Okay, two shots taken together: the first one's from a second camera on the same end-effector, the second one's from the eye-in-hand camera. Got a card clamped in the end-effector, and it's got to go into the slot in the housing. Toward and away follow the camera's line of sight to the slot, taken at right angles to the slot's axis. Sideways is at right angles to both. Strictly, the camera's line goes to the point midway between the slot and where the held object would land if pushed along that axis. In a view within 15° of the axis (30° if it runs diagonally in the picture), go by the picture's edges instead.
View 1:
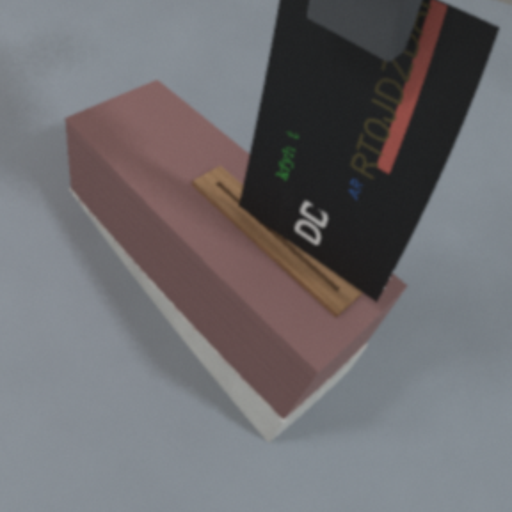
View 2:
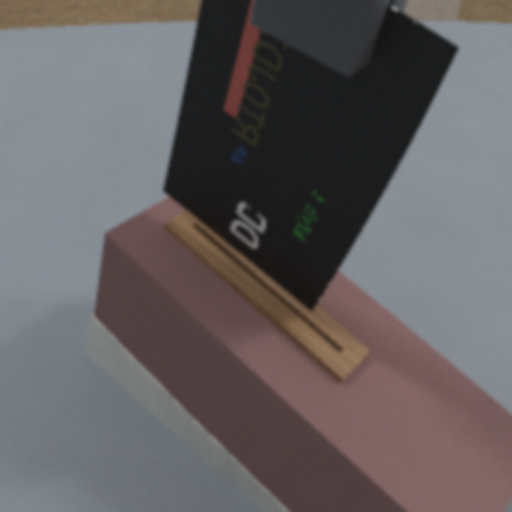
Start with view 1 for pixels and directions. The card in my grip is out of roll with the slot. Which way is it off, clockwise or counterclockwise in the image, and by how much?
Counterclockwise, by 5°.
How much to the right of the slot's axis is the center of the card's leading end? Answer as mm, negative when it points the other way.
11
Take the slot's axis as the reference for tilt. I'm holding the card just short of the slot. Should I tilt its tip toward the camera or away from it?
Away from the camera.
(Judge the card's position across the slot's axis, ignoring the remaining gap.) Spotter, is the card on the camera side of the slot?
Yes
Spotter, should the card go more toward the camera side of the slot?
No
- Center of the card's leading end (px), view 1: (305, 252)
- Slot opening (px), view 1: (274, 233)
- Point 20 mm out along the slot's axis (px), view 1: (288, 191)
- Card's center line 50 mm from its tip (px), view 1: (350, 114)
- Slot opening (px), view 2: (265, 285)
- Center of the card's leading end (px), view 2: (235, 248)
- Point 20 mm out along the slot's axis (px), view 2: (285, 234)
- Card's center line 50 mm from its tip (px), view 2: (285, 114)
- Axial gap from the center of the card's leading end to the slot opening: 3 mm
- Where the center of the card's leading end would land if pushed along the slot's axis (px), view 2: (232, 257)
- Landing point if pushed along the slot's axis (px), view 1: (302, 258)
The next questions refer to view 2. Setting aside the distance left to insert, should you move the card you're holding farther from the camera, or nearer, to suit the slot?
Nearer
